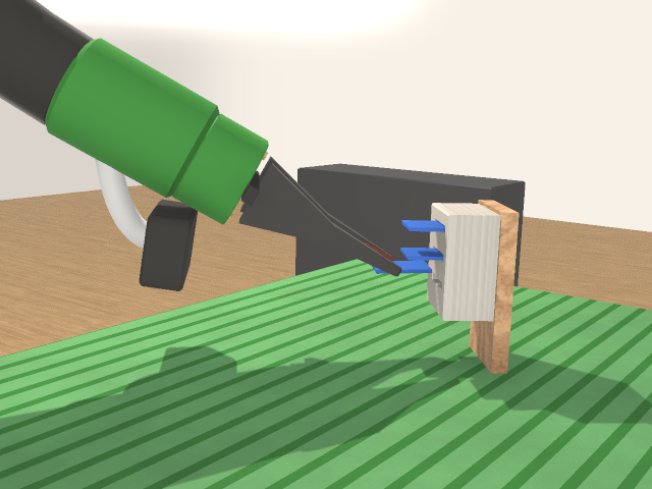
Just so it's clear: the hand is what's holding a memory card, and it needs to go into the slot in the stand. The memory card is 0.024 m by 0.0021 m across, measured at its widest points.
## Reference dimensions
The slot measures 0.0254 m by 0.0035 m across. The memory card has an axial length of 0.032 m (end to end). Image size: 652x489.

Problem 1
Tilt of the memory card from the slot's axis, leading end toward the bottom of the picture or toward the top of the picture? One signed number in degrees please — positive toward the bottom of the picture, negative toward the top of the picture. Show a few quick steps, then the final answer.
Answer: Leading end at (428, 266)
30 mm back along its center line: (376, 267)
If it were straight, that would be at (376, 266)
The difference has a component of 1.3 px toward the bottom of the picture
At about 1.73 px/mm, that's 1.3 / 1.73 = 0.8 mm
Its tail end leans asin(0.8 / 30) = 2° that way, so its leading end points toward the top of the picture
Final answer: -2

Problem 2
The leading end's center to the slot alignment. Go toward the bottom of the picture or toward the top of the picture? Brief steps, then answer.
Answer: Leading end at (428, 266), slot at (436, 281)
Gap along the axis ≈ 1.3 mm
Pushed straight in, it lands at (430, 266)
Its miss has a component of 15.0 px toward the top of the picture
Scale that way ≈ 1.75 px/mm
Offset = 15.0 / 1.75 = 8.6 mm
Final answer: Down

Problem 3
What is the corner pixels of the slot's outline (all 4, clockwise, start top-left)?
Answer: (432, 273), (441, 283), (441, 290), (431, 279)

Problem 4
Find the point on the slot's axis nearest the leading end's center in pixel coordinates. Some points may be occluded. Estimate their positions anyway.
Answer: (434, 281)
